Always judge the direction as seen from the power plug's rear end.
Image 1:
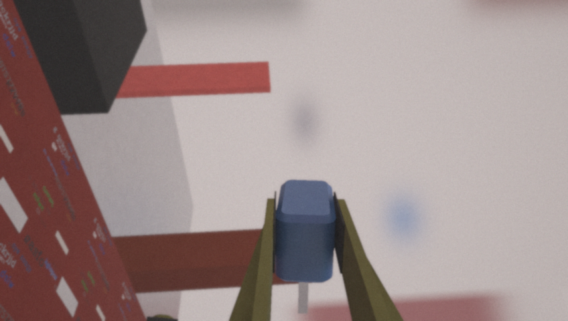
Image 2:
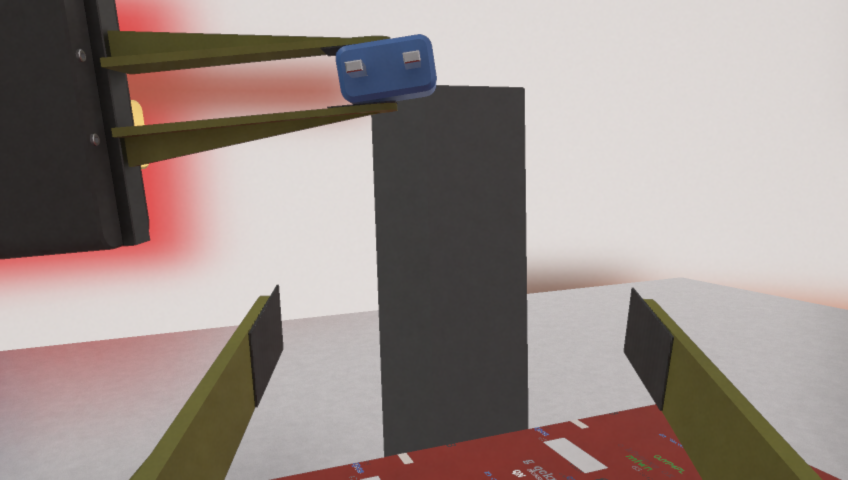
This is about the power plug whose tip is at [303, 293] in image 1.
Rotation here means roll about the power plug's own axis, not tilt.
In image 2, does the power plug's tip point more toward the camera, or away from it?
toward
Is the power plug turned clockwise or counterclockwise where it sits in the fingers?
clockwise
